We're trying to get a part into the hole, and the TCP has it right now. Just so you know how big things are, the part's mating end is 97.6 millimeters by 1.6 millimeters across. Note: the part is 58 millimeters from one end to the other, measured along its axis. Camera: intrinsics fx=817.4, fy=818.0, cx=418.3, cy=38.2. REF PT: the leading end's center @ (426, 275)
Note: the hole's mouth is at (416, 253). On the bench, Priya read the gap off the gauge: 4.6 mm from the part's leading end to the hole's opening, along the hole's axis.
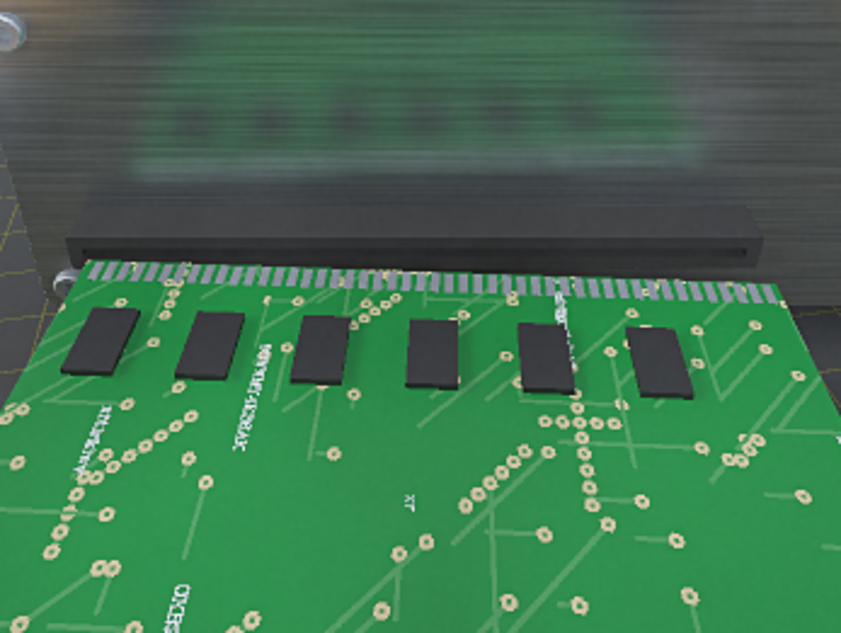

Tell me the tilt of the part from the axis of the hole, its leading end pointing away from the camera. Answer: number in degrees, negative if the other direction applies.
+2
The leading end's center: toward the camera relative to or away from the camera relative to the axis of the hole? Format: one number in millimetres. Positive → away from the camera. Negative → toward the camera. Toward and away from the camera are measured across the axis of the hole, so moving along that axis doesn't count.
0
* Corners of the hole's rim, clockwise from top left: (96, 248), (732, 248), (729, 258), (99, 258)
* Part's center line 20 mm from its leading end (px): (421, 393)
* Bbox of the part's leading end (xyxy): [105, 259, 757, 290]
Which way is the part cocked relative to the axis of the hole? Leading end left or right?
Right
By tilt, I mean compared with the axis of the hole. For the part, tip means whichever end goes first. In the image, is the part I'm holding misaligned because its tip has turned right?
Yes
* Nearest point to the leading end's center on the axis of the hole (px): (416, 276)
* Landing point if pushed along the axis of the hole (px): (426, 252)
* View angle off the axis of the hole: 43°
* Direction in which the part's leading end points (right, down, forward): [0.04, -0.45, 0.89]
